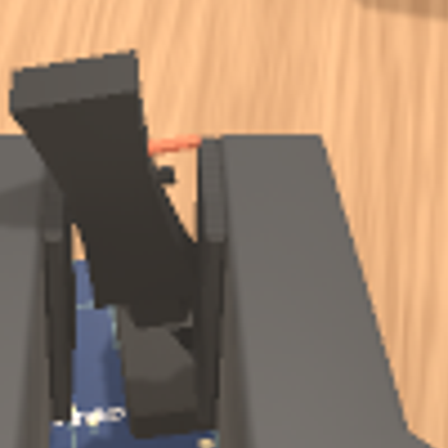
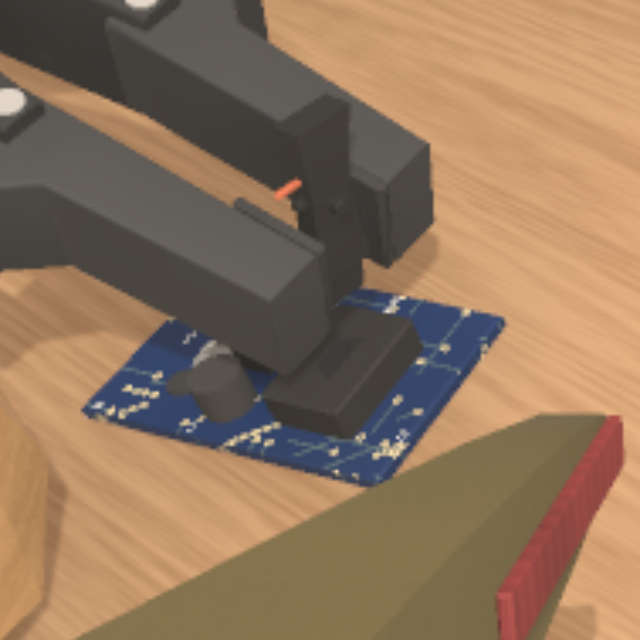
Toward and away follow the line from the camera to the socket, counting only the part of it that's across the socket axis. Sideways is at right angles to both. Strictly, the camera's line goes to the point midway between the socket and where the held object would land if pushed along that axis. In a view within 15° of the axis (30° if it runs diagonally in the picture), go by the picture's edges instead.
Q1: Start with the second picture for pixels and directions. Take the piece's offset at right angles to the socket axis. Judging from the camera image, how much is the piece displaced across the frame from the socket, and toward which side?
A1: 4.1 mm toward the right
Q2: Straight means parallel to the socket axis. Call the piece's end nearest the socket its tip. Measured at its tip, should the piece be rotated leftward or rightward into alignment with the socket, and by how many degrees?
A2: Rightward, 12.7°
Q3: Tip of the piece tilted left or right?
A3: Left
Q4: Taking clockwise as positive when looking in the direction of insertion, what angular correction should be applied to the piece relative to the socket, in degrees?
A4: -5.6°
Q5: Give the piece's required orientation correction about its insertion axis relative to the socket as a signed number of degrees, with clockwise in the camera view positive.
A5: -5.6°
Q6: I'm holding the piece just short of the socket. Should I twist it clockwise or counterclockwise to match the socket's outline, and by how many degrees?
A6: Counterclockwise, 5.6 degrees.
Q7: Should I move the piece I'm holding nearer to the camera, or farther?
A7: I should move it nearer.
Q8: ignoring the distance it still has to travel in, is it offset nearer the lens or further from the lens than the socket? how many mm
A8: further from the lens, 3.6 mm
